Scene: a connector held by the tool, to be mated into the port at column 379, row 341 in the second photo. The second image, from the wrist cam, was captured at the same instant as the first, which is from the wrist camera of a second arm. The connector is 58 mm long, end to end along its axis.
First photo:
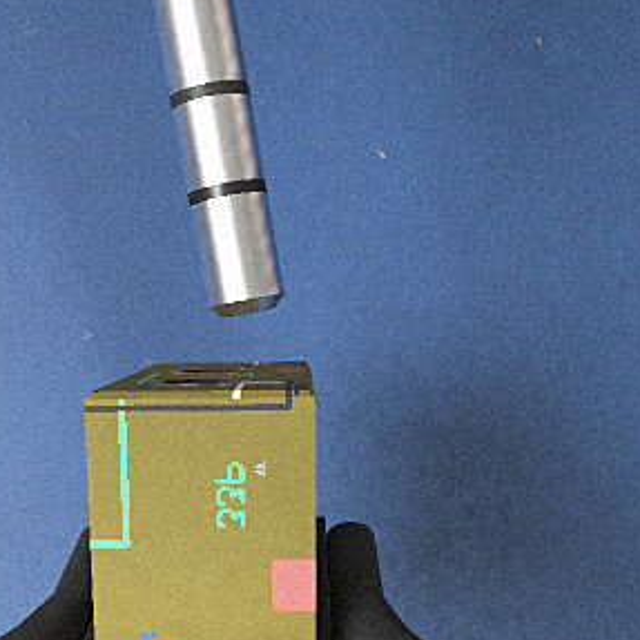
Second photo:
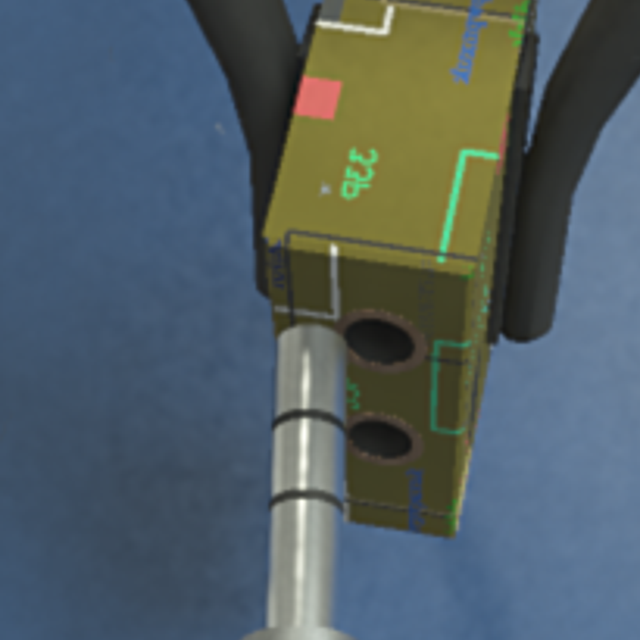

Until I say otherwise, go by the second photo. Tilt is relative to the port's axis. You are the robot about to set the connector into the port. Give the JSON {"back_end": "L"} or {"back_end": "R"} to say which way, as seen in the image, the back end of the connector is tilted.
{"back_end": "R"}
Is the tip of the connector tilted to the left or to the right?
The tip is tilted to the left.
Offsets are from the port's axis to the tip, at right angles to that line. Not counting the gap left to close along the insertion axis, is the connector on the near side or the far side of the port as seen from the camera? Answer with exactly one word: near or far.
near
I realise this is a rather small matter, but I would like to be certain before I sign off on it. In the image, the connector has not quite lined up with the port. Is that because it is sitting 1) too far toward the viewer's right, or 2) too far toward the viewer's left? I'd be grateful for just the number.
2
